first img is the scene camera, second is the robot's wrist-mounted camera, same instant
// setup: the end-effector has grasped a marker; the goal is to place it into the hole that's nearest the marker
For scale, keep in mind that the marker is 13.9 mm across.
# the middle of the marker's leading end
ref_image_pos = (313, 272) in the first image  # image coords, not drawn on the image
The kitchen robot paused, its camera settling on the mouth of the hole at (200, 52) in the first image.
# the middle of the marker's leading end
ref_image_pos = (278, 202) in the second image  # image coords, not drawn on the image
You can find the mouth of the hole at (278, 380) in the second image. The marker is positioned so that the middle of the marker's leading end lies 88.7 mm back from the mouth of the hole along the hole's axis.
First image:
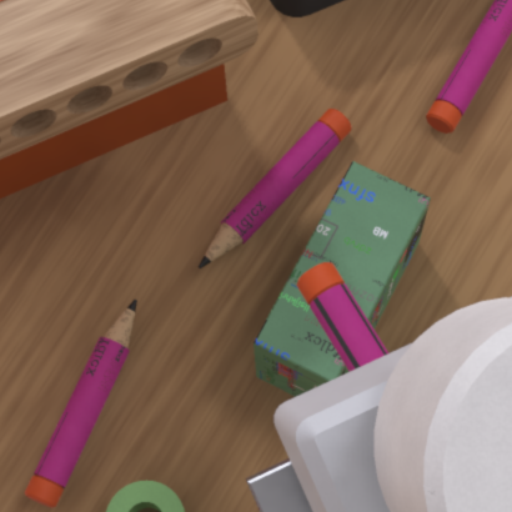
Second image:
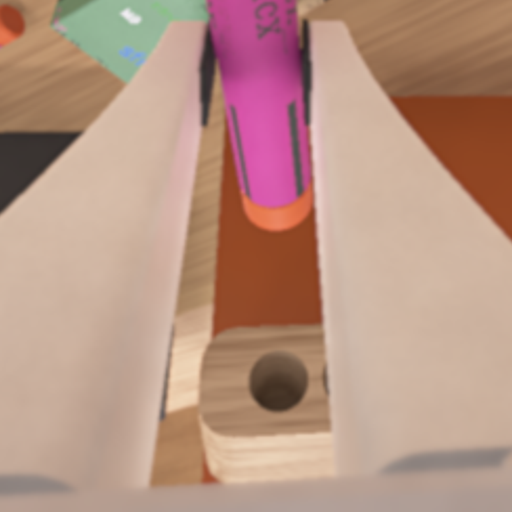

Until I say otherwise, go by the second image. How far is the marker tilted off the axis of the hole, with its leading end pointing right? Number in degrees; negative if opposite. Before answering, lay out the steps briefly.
Leading end at (278, 202)
50 mm back along its center line: (255, 26)
If it were straight, that would be at (281, 26)
The difference has a component of 26.2 px left
At about 6.27 px/mm, that's 26.2 / 6.27 = 4.2 mm
Its tail end leans asin(4.2 / 50) = 5° that way, so its leading end points right
Answer: +5
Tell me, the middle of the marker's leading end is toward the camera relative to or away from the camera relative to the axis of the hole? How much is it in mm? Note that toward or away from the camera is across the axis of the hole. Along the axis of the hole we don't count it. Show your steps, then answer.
The second image: leading end at (278, 202), hole at (278, 380)
The first image: leading end at (313, 272), hole at (200, 52)
Let g be the gap along the axis, d the offset away from the second image's camera, and s the offset to the right in the second image
s ≈ -0.7 mm
In the second image it looks 32.7 mm out along the axis: 0.37 g + 0.93 d = 32.7
In the first image it looks 80.0 mm out along the axis: 0.9 g + 0.43 d - 0.07 s = 80.0
Solving: g = 88.9 mm, d = -0.2 mm
Answer: 0.2 mm toward
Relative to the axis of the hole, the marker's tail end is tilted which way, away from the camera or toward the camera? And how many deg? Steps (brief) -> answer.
Leading end at (278, 202)
50 mm back along its center line: (255, 26)
If it were straight, that would be at (281, 26)
The difference has a component of 0.1 px toward the camera
At about 4.35 px/mm, that's 0.1 / 4.35 = 0.0 mm
Its tail end leans asin(0.0 / 50) = 0° that way
Answer: 0°
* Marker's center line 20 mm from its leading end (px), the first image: (345, 323)
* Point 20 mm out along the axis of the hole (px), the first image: (224, 100)
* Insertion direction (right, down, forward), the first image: [-0.42, -0.85, 0.31]
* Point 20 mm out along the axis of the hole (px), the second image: (279, 349)
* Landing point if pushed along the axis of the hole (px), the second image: (276, 381)
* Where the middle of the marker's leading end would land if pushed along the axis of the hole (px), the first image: (202, 51)
